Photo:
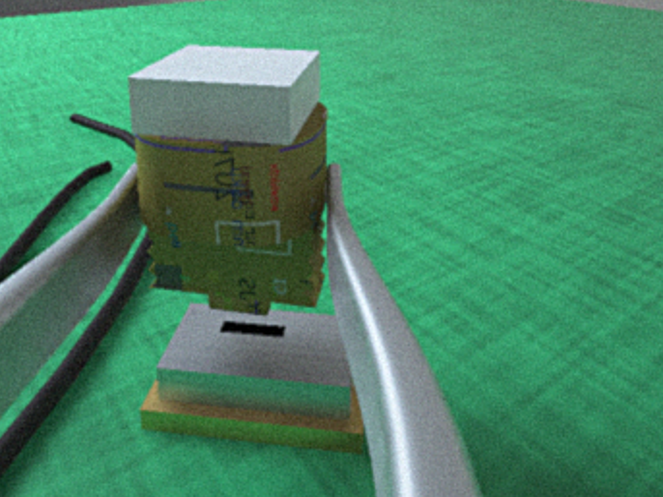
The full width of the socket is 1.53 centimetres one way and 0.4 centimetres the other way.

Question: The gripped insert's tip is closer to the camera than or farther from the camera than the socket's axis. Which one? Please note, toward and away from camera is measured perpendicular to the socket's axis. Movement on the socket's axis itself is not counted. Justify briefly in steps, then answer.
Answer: Tip at (240, 308), socket at (253, 329)
Gap along the axis ≈ 8.1 mm
Pushed straight in, it lands at (241, 339)
Its miss has a component of 9.6 px closer to the camera
Scale that way ≈ 2.95 px/mm
Offset = 9.6 / 2.95 = 3.3 mm
=> closer
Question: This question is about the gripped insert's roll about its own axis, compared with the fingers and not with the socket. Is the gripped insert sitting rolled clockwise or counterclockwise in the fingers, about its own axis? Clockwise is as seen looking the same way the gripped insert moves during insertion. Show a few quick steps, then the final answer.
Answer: Across its tip, its midline runs from (212, 305) to (268, 312)
Square in the fingers, that would run from (210, 308) to (269, 309)
So it's rolled about 11° clockwise
=> clockwise
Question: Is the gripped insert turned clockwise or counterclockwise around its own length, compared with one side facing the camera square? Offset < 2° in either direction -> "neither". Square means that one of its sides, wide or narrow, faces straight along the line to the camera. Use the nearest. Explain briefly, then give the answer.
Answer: Across its tip, its midline runs from (212, 305) to (268, 312)
Square to the camera, that would run from (210, 311) to (269, 306)
So it's rolled about 19° clockwise
=> clockwise
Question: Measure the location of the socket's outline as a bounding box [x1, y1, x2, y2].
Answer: [219, 320, 286, 337]
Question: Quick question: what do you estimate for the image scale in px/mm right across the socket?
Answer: 4.3
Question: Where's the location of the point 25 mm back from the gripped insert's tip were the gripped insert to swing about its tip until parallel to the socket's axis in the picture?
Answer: (236, 208)
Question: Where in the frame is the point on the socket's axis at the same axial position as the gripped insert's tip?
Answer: (252, 298)
